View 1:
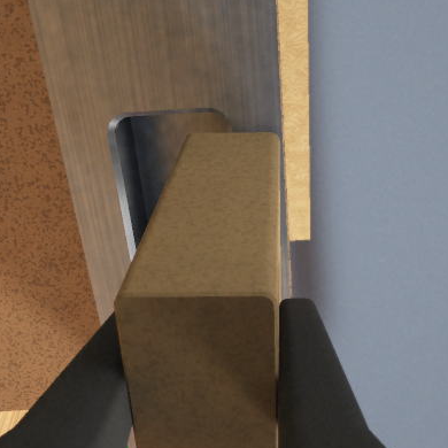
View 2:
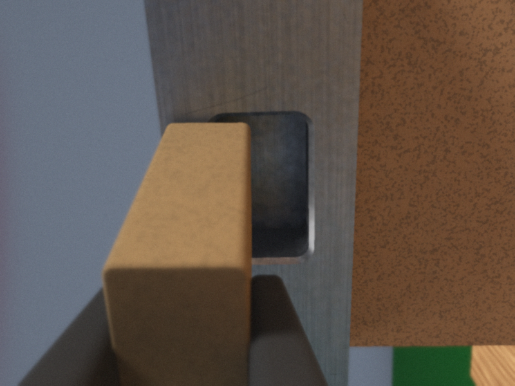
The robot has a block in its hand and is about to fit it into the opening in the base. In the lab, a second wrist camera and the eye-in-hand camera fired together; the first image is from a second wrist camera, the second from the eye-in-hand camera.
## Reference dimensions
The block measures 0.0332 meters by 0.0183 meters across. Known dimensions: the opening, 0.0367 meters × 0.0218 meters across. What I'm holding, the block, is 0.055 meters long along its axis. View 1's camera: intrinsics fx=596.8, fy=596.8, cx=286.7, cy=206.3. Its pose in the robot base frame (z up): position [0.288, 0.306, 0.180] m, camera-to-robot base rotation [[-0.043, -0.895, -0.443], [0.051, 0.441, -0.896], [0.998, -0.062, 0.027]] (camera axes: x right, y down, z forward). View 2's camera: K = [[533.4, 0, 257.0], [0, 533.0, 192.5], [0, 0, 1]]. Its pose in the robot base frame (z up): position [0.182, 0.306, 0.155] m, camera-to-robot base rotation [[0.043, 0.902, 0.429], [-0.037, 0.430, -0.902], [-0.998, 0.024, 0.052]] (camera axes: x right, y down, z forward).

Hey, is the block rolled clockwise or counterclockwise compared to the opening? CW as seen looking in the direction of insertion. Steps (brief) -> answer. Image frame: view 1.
Across its tip, its midline runs from [191, 209] to [280, 208]
Matched to the opening, that would run from [191, 211] to [280, 207]
So it's rolled about 2° clockwise
=> Clockwise

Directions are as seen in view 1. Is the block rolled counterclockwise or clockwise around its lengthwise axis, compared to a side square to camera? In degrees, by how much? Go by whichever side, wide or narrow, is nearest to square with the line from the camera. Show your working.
Across its tip, its midline runs from [191, 209] to [280, 208]
Square to the camera, that would run from [191, 202] to [279, 216]
So it's rolled about 11° counterclockwise
=> 11° counterclockwise

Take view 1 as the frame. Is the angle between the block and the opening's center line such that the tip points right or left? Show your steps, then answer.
Tip at [235, 209]
50 mm back along its center line: [208, 378]
If it were straight, that would be at [225, 380]
The difference has a component of 17.1 px left
At about 7.71 px/mm, that's 17.1 / 7.71 = 2.2 mm
Its back end leans asin(2.2 / 50) = 3° that way, so its tip points right
=> Right
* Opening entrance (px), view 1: [179, 201]
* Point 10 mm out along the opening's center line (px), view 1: [173, 224]
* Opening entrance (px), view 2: [261, 193]
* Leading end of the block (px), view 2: [211, 191]
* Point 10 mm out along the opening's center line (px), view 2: [260, 213]
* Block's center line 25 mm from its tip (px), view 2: [201, 249]
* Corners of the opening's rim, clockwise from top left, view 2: [208, 118], [308, 115], [309, 259], [221, 261]
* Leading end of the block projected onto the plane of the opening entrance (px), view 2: [212, 188]
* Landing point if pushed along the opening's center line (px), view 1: [235, 205]

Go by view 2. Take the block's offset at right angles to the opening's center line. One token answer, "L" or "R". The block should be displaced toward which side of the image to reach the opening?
R

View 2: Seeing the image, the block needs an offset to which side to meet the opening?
The right
